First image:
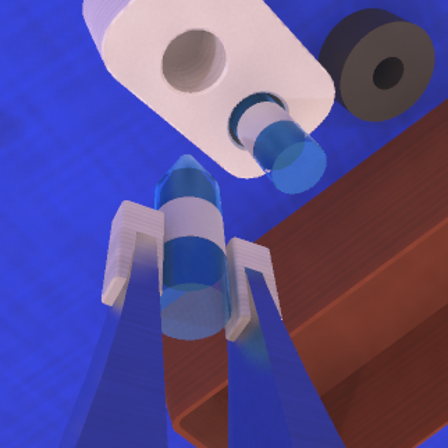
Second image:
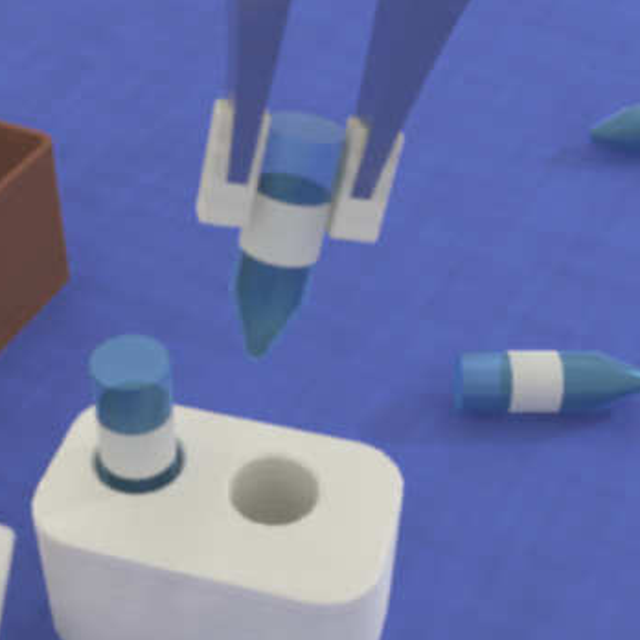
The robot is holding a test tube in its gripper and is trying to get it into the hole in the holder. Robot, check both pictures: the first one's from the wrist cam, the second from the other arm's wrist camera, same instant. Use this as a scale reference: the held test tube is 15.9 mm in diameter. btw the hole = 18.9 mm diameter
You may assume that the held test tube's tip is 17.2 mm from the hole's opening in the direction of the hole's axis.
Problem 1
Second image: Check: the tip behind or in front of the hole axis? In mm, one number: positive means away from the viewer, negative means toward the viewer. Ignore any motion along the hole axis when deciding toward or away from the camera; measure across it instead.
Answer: 21
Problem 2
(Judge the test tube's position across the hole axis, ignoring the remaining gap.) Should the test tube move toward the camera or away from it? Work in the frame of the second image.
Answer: toward
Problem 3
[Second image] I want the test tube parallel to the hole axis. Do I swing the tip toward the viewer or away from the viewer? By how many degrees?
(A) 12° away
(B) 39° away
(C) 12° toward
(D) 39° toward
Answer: A
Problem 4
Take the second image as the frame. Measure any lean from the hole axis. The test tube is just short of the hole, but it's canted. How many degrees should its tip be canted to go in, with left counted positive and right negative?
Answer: -11°
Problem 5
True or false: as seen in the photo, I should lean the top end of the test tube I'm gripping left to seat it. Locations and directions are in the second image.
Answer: True
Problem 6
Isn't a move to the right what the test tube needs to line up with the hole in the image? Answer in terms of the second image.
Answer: Yes
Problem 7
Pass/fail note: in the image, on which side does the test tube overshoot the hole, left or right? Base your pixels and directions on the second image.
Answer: Left
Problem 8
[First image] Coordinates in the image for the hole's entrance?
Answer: (195, 63)
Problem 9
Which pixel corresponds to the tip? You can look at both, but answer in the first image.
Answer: (186, 160)
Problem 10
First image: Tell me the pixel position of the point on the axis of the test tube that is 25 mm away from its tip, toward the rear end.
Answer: (188, 223)
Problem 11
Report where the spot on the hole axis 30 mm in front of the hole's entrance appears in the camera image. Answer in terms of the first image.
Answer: (232, 107)
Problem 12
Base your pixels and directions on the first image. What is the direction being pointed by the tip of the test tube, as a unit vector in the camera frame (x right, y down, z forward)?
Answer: [-0.03, -0.51, 0.86]
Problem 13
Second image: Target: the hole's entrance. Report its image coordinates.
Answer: (273, 487)
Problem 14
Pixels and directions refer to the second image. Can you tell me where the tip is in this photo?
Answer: (254, 356)
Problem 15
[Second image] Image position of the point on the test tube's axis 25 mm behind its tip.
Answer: (278, 249)
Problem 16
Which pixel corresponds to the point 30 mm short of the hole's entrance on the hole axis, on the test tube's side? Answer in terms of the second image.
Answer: (275, 382)
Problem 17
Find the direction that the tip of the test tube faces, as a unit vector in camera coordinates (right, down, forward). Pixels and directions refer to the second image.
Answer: [-0.17, 0.84, 0.51]
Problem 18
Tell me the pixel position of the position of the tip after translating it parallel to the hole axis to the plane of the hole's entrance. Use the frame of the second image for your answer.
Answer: (254, 414)
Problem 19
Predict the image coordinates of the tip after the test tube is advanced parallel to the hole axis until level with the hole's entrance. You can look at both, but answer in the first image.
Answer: (170, 131)
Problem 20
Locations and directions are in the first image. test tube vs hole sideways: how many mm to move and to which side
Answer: 8 mm, right
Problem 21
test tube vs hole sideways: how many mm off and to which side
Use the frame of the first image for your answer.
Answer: 8 mm, left
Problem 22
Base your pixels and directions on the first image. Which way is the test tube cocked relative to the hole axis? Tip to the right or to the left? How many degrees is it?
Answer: 15° right
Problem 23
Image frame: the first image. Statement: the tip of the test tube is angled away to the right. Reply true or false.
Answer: true
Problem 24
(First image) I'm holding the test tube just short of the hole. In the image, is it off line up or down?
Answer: down
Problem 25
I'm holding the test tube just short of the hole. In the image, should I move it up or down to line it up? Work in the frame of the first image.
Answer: up
